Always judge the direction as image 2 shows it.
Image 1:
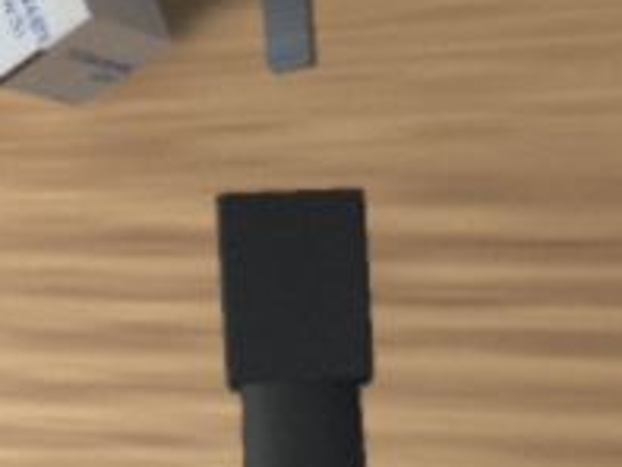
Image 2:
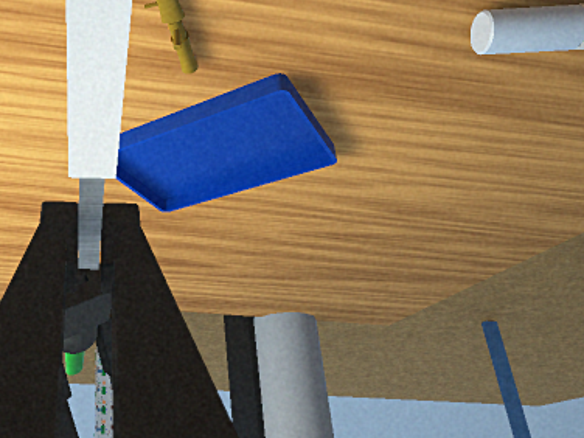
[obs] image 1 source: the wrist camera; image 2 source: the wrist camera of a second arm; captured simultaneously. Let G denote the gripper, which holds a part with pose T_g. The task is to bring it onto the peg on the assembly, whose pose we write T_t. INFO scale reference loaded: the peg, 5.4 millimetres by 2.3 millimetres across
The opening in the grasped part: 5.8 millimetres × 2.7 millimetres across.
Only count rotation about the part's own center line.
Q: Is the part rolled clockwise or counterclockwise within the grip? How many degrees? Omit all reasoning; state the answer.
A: 0.0 deg
